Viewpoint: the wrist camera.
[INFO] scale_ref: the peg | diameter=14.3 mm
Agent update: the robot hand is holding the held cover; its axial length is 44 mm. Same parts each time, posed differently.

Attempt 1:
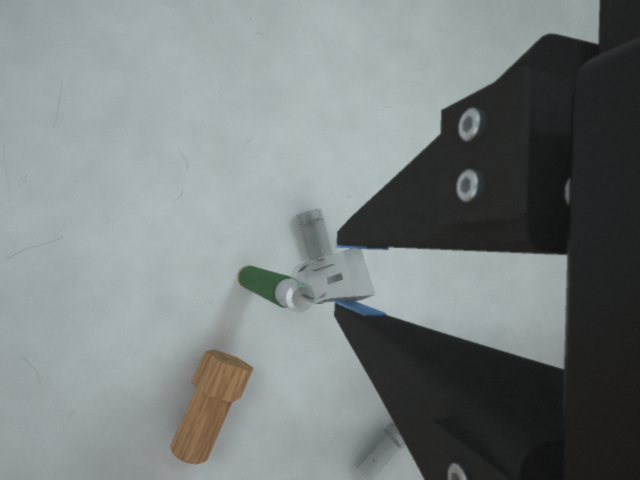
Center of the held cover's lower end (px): (311, 281)
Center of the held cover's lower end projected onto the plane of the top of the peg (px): (302, 279)
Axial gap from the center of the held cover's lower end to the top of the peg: 11 mm

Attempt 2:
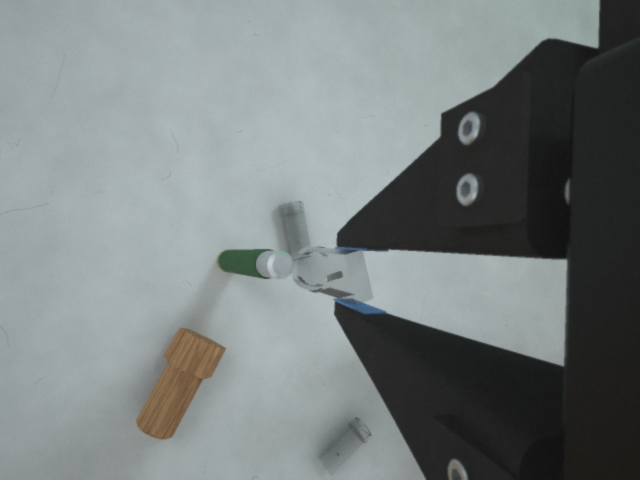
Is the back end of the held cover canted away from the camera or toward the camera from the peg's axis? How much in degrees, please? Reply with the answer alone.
Toward, 4°
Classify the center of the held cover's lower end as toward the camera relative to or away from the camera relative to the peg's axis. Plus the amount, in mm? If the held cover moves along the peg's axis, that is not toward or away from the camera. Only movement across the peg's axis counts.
Away, 4 mm
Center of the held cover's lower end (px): (311, 268)
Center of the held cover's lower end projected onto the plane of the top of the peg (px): (289, 266)
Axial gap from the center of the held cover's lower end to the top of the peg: 27 mm

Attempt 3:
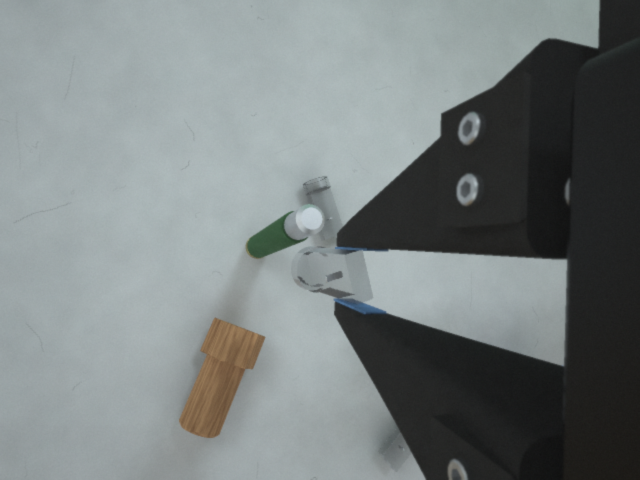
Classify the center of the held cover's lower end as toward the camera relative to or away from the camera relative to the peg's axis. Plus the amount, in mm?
Toward, 9 mm
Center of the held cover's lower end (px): (311, 268)
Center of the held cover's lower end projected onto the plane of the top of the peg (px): (310, 268)
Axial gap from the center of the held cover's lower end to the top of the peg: 1 mm

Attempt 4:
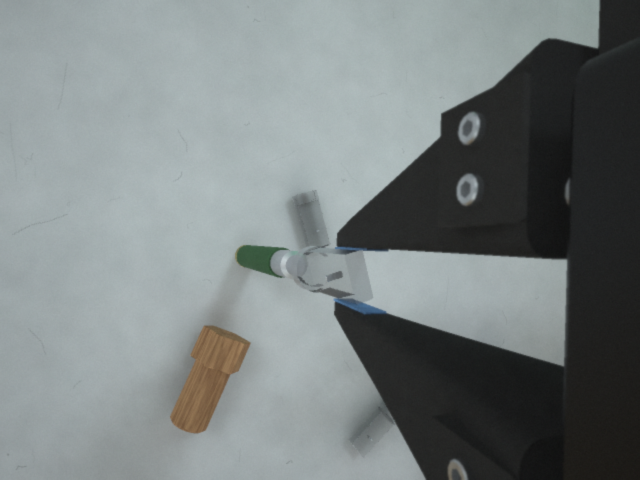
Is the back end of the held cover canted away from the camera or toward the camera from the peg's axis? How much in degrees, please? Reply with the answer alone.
0°
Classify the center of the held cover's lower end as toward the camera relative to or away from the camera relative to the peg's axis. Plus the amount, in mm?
0 mm
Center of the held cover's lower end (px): (311, 268)
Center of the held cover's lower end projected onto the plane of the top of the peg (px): (295, 265)
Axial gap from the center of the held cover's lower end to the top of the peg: 22 mm

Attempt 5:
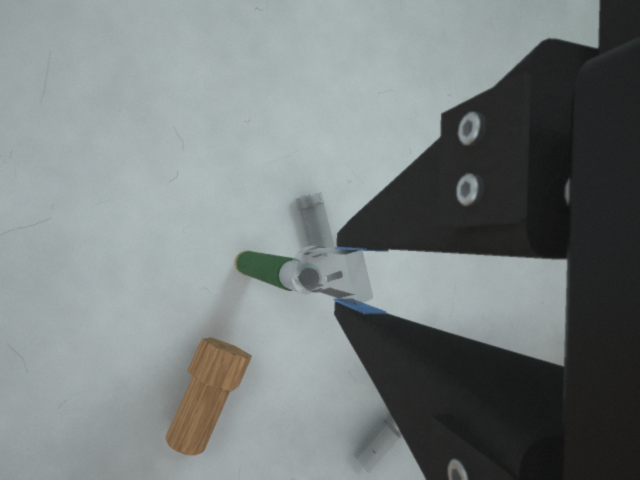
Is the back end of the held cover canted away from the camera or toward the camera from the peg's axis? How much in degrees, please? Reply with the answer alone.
Toward, 2°
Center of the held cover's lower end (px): (311, 268)
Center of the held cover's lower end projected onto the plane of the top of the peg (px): (310, 267)
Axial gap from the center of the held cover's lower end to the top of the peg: 2 mm
